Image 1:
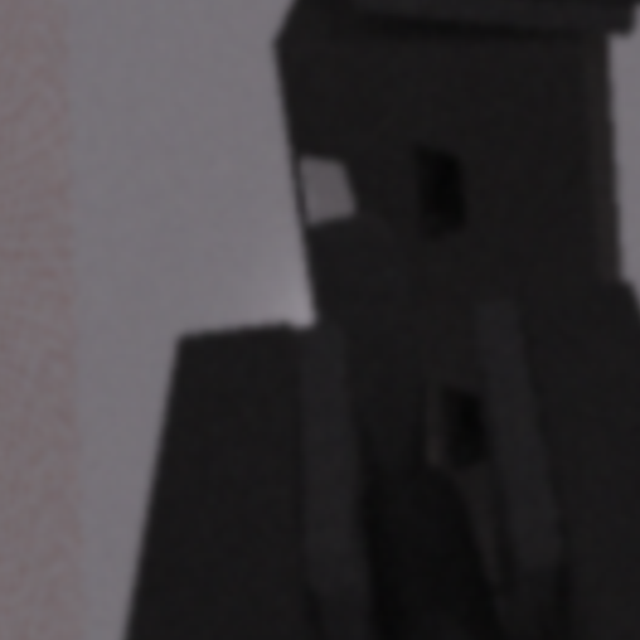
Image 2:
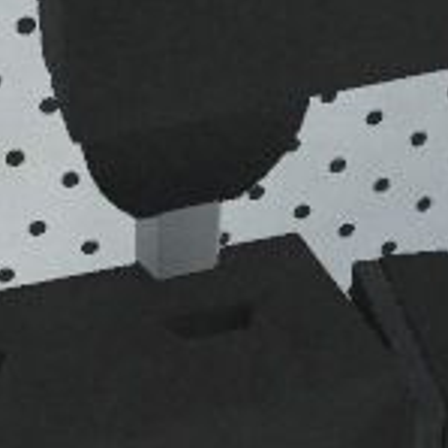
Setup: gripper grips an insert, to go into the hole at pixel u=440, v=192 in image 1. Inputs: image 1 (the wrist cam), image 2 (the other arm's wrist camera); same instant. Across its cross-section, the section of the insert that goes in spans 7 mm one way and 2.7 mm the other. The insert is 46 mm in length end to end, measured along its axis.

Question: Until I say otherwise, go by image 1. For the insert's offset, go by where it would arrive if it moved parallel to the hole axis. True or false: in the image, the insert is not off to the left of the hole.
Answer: False

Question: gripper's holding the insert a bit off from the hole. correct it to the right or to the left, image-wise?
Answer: to the right

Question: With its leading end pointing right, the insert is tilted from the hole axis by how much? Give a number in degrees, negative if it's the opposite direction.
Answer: -19.2

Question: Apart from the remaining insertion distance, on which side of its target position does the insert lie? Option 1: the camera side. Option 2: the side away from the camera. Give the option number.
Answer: 2
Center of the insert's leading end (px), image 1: [325, 198]
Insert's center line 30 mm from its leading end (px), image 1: [412, 524]
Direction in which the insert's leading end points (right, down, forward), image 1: [-0.20, -0.47, 0.86]
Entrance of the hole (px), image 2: [212, 320]
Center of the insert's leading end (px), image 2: [181, 261]
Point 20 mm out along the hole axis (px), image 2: [204, 73]
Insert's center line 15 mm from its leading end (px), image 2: [186, 130]
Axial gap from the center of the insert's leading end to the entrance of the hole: 0.6 mm
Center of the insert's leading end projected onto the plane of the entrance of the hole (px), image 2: [182, 267]
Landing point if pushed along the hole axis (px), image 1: [327, 193]

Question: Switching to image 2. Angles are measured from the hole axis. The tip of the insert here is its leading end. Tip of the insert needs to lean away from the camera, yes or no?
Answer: No

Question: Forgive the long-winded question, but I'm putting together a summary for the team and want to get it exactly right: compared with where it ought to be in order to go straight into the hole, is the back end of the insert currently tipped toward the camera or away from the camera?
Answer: Toward
